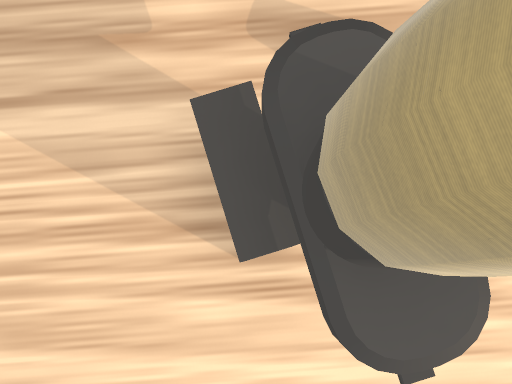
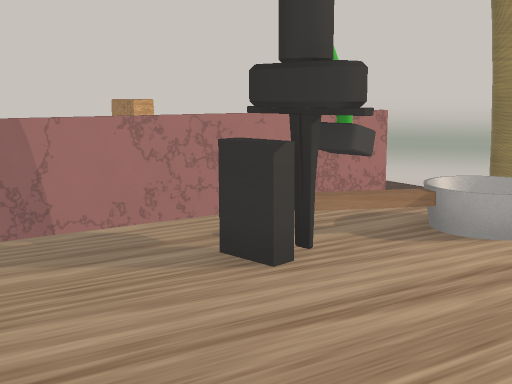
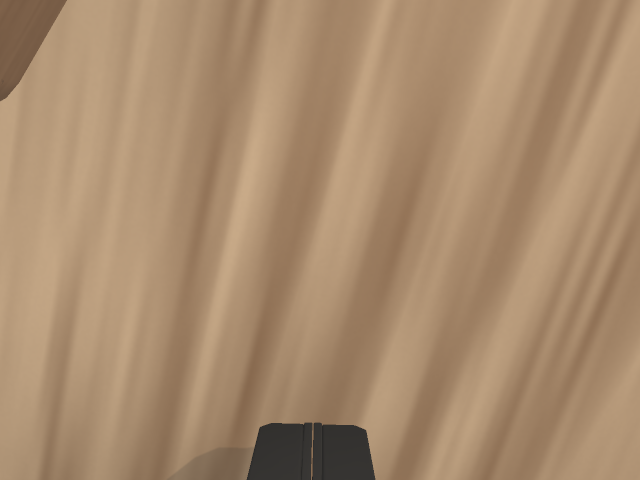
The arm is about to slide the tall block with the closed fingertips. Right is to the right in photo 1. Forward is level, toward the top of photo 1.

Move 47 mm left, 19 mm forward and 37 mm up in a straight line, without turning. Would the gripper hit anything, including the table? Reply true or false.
true
